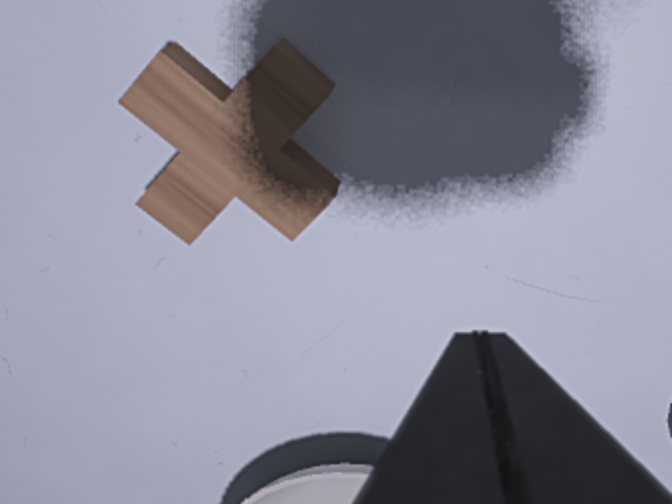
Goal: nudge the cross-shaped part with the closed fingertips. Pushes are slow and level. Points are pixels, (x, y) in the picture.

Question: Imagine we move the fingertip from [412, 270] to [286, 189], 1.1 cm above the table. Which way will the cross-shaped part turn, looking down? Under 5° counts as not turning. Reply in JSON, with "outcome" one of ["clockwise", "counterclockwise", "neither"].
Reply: {"outcome": "neither"}
